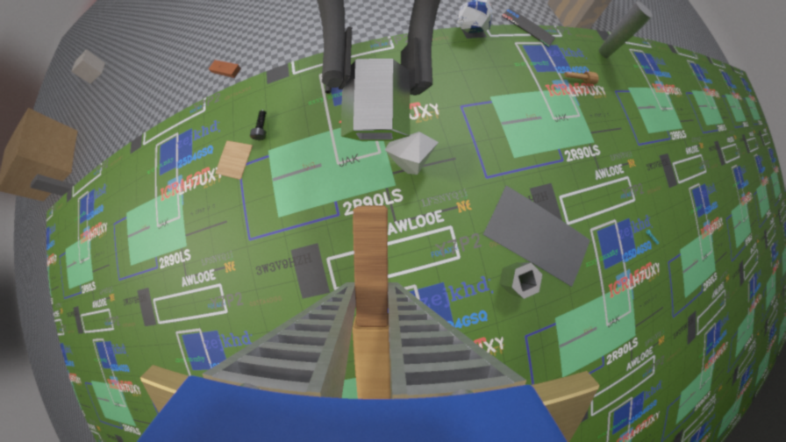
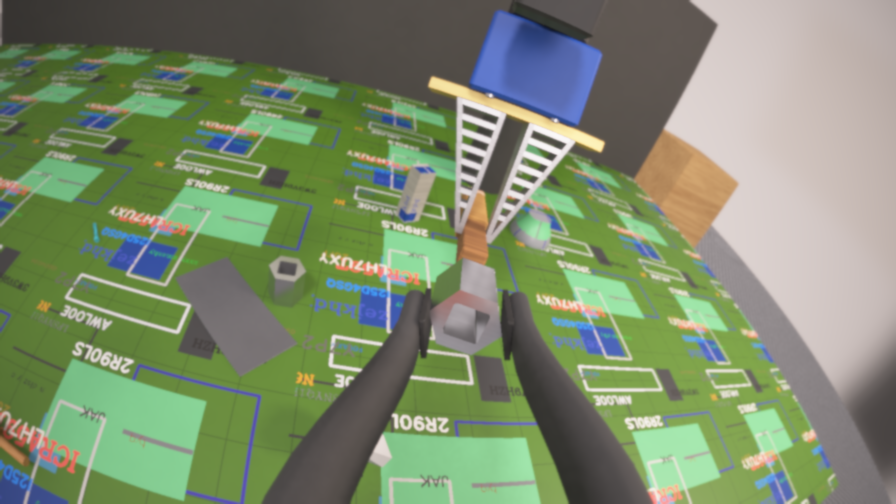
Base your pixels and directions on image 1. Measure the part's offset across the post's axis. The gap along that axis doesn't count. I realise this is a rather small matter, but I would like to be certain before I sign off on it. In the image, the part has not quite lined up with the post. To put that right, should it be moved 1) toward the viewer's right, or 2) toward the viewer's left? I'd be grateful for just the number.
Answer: 2
